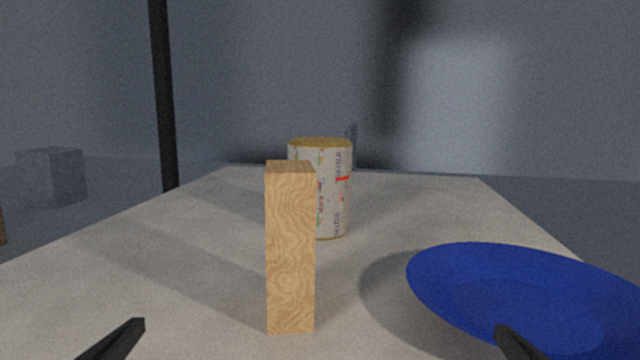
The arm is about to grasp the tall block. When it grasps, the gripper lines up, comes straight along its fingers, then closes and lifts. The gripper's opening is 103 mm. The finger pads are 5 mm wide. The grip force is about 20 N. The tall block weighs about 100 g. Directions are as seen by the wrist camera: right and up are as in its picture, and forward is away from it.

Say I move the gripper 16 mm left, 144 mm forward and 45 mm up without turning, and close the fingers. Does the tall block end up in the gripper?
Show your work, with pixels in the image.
Open fingertips: (222, 176) and (370, 179)
Their height above the table: 102 mm
Way in: clear.
The fingers overlap it by 30 mm from their tips.
Width at the pads: 34 mm
Once gripped, the pads press on it head-on.
Weight: about 100 g
Center of mass: (289, 243)
The pads can hold that.
Answer: Yes

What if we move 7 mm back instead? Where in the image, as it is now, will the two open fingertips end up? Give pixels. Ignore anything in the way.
(133, 333) and (506, 341)

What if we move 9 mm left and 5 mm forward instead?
(125, 317) and (457, 324)

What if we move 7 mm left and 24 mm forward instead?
(158, 297) and (443, 303)

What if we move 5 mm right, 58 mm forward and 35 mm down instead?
(217, 350) and (443, 355)

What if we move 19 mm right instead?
(210, 324) and (559, 331)

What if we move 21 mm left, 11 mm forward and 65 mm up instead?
(96, 111) and (412, 117)
